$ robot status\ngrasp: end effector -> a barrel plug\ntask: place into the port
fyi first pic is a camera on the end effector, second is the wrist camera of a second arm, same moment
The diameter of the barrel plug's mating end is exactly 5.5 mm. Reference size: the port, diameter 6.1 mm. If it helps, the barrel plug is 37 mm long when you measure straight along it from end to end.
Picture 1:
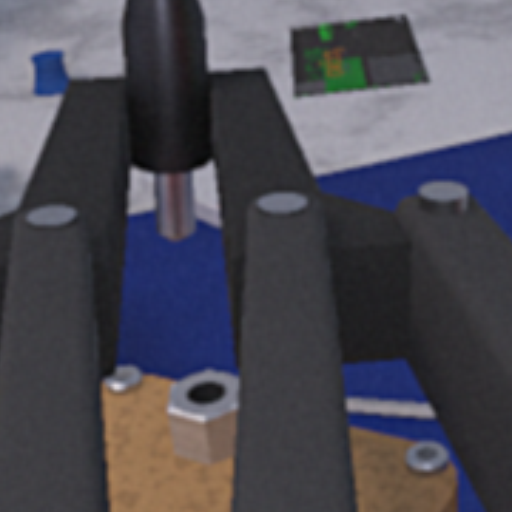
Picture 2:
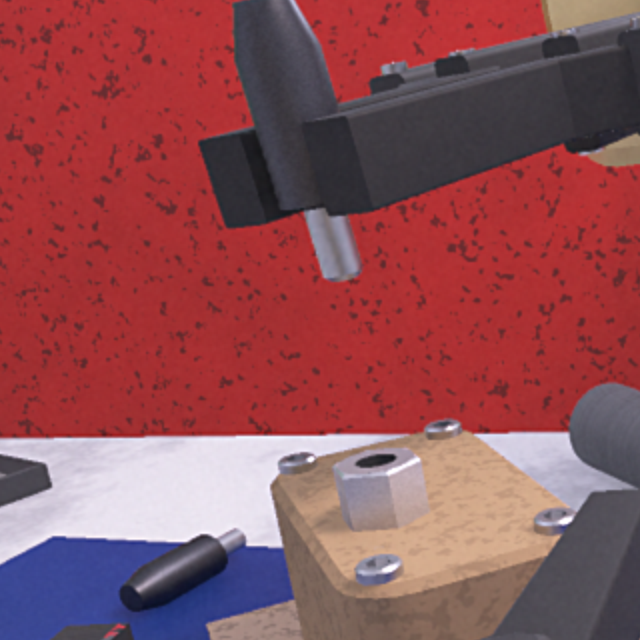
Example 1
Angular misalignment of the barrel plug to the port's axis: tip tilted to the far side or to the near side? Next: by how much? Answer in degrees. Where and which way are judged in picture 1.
3° to the near side
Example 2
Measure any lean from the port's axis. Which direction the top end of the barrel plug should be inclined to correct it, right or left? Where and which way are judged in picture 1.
It should be inclined to the left.
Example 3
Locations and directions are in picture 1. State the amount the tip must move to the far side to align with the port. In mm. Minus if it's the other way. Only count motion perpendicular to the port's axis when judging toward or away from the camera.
0.0
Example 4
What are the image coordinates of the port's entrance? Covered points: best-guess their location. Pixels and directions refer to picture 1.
(206, 393)
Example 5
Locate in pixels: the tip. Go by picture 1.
(176, 234)
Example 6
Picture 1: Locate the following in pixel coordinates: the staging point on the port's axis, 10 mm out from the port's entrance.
(198, 337)
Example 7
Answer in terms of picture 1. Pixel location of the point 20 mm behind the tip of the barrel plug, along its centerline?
(168, 96)
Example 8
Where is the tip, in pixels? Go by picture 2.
(345, 278)
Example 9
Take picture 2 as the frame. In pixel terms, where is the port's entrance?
(376, 460)
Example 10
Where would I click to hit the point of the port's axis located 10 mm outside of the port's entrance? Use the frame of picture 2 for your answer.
(363, 395)
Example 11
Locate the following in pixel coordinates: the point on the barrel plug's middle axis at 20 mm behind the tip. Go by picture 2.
(301, 133)
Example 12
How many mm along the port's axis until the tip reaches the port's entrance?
27.1 mm
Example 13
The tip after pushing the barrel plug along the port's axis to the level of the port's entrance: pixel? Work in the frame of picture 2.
(380, 461)
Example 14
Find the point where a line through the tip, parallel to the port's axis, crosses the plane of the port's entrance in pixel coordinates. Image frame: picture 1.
(201, 393)
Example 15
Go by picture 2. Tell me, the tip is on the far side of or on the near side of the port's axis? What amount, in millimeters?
0.6 mm to the near side
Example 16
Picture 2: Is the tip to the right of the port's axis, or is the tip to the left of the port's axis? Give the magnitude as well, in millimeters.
0.6 mm right
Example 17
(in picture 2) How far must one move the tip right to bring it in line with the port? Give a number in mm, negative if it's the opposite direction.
-0.6
